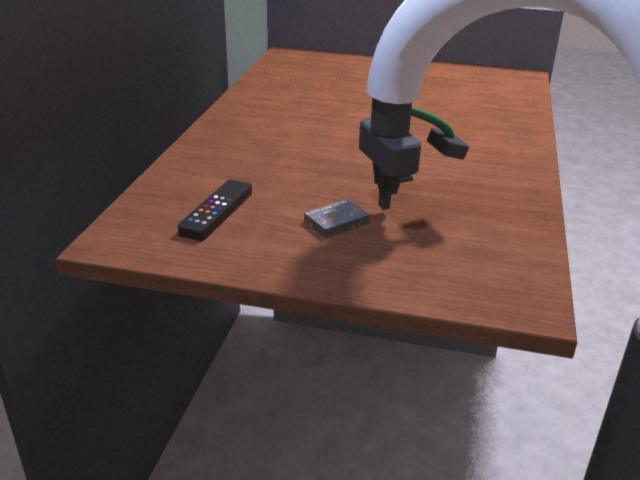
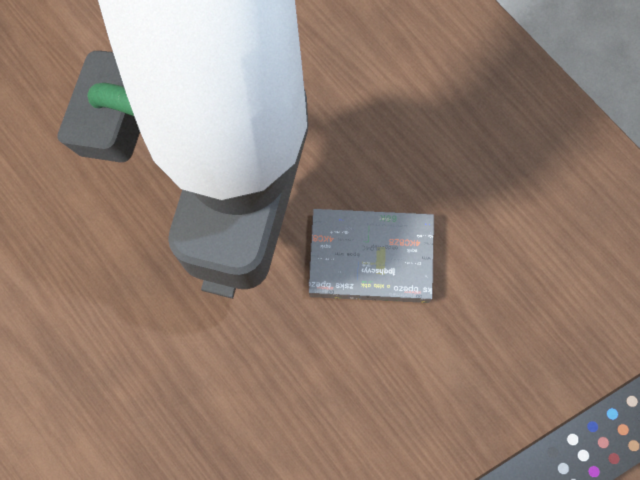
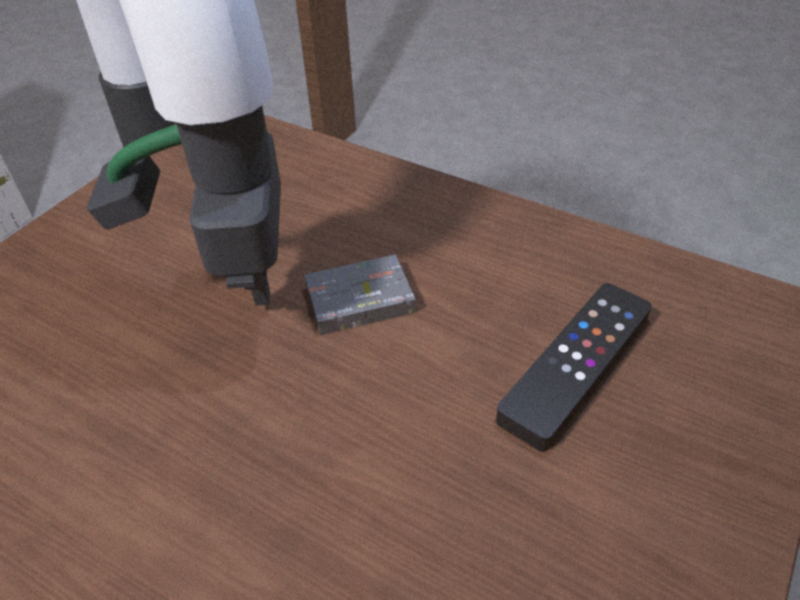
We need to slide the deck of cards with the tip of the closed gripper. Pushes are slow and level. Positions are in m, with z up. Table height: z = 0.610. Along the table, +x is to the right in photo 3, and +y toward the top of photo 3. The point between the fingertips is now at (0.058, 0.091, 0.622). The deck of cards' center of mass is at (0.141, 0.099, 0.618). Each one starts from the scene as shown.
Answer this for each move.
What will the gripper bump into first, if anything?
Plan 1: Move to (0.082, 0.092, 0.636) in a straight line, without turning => Nothing
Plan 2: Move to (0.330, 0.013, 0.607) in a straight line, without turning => The deck of cards
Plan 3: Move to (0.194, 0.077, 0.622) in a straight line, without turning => The deck of cards
